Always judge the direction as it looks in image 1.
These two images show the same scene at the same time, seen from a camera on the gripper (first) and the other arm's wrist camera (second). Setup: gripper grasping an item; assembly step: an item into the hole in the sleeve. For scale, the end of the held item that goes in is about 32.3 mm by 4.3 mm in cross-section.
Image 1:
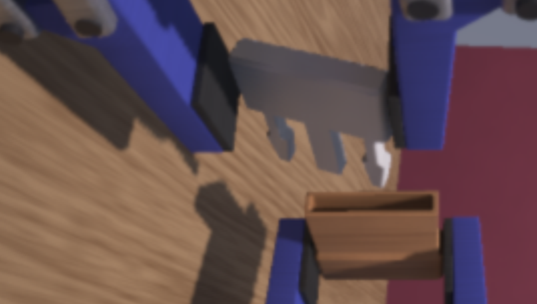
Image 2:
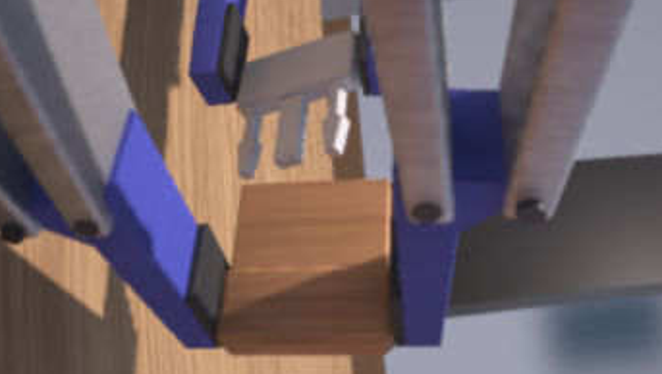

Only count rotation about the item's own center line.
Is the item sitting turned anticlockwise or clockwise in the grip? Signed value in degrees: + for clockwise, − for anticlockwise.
18.4
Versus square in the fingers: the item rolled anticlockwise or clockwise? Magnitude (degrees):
18.4 degrees clockwise
